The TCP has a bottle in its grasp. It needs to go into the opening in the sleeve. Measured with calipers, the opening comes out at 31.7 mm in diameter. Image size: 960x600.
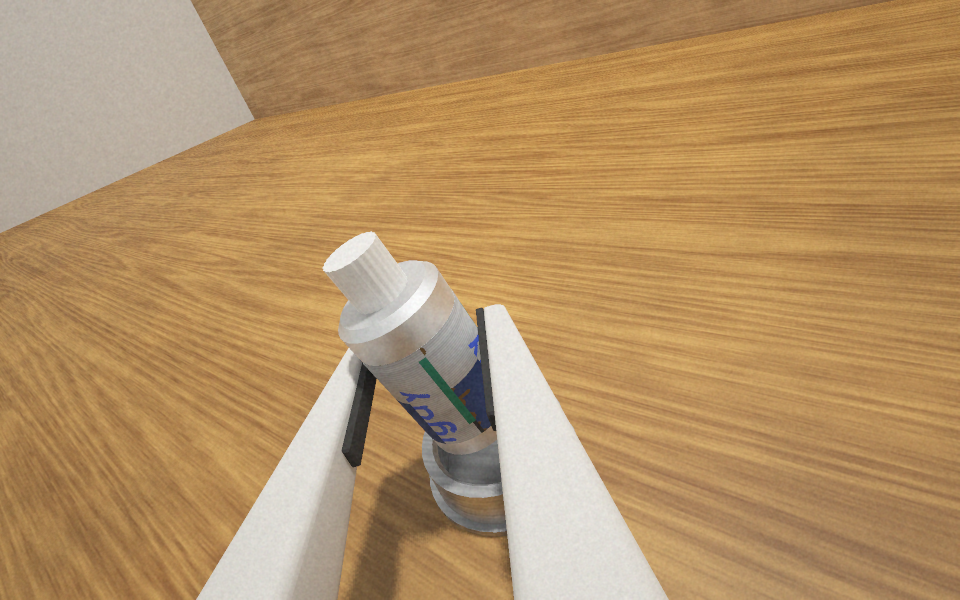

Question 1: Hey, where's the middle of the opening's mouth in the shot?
(491, 429)
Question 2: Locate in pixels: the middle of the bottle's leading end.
(478, 415)
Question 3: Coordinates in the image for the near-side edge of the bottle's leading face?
(490, 444)
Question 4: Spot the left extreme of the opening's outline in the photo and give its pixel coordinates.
(437, 453)
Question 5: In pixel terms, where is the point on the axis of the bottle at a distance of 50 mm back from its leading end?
(371, 278)
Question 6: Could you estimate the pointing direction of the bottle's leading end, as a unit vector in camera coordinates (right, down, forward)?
[0.46, 0.72, 0.52]
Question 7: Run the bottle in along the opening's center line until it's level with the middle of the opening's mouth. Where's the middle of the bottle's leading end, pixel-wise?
(483, 425)
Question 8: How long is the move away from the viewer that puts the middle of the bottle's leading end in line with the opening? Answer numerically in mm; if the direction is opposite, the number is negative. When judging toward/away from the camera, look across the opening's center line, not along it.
-2.5
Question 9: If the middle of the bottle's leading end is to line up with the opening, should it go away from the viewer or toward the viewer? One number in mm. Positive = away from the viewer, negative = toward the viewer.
-2.5
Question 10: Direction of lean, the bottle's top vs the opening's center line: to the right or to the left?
left
